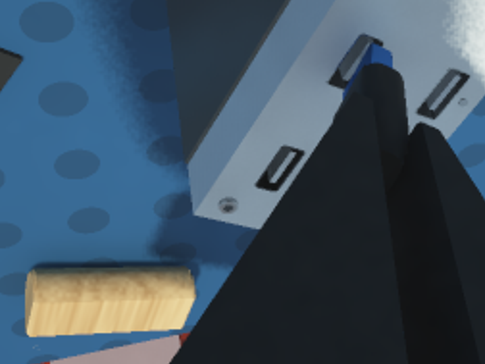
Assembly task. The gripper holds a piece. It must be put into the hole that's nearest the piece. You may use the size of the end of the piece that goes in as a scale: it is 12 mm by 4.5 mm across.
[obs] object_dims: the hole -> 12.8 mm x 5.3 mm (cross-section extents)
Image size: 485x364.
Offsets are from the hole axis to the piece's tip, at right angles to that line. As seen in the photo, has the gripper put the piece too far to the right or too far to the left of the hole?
It has put it too far to the right.
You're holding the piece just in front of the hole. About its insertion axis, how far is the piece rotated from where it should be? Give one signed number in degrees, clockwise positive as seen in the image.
-4°
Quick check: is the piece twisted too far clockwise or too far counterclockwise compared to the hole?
counterclockwise
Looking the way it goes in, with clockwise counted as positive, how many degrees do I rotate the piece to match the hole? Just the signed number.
+4
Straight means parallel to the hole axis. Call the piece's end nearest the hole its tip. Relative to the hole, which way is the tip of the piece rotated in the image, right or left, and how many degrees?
Right, 8 degrees
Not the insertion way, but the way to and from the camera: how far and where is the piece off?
1.0 mm too far from the camera
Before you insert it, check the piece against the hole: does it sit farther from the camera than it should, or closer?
Farther
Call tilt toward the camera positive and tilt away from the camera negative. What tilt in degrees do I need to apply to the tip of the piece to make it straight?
+17°
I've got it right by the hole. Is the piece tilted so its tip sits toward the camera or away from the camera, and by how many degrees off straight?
Tip away from the camera, 17°
